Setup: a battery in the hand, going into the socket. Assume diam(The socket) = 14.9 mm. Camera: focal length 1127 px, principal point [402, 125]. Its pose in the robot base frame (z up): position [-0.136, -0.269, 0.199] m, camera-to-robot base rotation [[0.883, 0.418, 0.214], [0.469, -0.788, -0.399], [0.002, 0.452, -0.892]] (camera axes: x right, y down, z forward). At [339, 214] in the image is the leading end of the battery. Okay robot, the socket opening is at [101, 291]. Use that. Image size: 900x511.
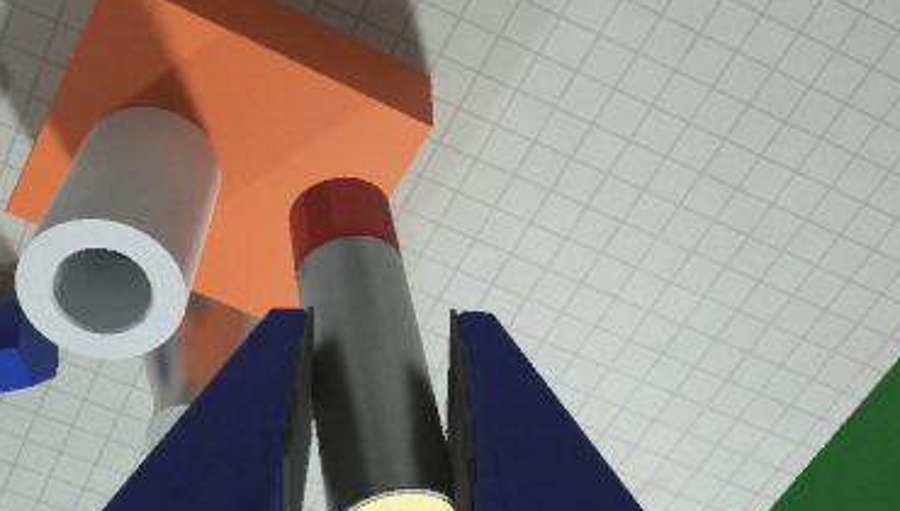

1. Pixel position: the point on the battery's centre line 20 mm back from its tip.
[358, 320]
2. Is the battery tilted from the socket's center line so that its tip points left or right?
left
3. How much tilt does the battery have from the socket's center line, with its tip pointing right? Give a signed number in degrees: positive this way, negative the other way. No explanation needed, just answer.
-12
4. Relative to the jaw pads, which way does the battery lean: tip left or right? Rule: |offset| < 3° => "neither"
left
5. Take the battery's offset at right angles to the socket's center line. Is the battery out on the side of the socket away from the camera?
No
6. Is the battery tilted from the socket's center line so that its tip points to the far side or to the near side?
near side
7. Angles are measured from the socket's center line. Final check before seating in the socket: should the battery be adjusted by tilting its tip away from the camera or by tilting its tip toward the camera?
It should be adjusted by tilting its tip 8° away from the camera.
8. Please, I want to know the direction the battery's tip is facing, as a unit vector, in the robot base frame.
[-0.23, 0.09, -0.97]
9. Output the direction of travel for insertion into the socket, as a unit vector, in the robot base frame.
[0.00, 0.00, -1.00]
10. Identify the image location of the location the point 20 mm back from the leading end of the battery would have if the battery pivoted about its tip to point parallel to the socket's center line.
[331, 298]
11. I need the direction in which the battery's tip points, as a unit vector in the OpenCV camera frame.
[-0.17, -0.61, 0.78]
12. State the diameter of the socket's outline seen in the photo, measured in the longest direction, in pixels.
101 px
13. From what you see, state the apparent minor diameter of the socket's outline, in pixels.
80 px
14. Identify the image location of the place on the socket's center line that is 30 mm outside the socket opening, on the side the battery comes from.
[45, 430]
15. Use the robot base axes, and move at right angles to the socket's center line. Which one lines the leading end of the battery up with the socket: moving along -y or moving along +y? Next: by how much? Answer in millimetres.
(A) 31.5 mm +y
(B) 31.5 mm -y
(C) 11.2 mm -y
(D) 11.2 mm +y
B
